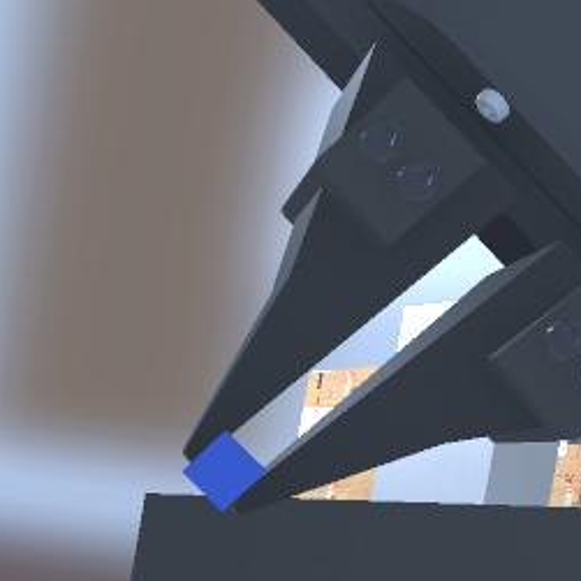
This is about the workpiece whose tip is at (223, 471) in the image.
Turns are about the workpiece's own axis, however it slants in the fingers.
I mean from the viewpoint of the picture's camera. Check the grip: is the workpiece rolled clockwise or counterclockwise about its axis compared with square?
Counterclockwise
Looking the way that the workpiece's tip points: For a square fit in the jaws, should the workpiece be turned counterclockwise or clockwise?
Counterclockwise
